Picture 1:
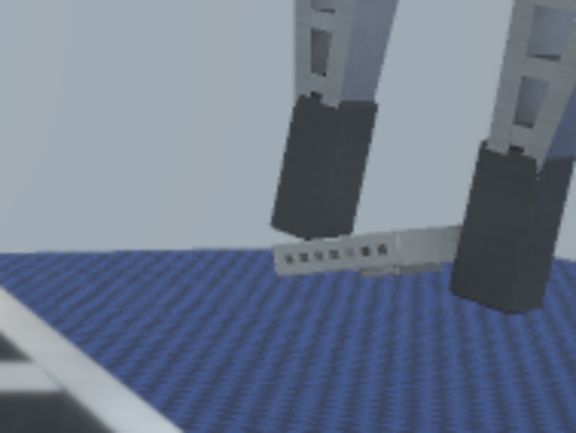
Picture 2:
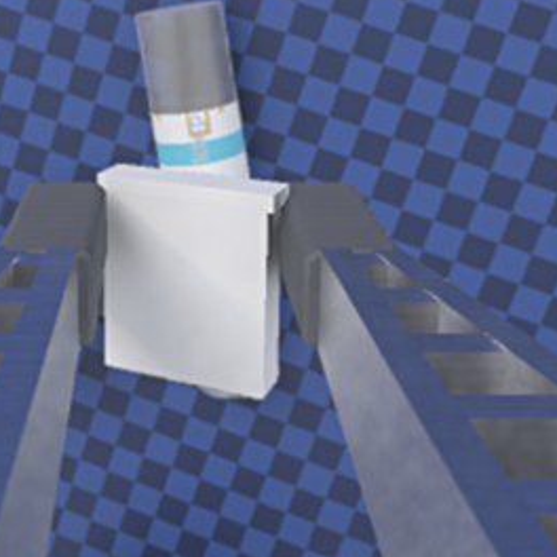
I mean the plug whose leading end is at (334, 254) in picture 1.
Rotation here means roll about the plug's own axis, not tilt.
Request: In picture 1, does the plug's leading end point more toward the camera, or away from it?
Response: Toward

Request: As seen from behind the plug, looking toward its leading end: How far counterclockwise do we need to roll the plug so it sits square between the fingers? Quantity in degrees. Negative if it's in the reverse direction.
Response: 25

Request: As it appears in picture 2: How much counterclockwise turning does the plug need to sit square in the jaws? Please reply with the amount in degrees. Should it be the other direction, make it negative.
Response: 25

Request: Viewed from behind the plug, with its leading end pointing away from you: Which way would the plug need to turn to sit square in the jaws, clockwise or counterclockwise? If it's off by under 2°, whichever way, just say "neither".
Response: Counterclockwise

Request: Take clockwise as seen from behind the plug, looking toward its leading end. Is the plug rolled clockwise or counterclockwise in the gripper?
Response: Clockwise
